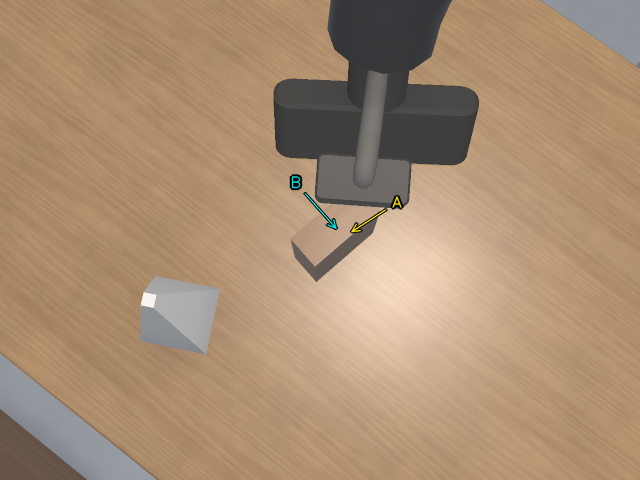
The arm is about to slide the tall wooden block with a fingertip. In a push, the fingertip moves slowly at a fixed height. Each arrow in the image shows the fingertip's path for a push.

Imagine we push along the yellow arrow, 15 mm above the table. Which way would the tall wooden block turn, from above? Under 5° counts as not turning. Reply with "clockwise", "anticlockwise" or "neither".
neither
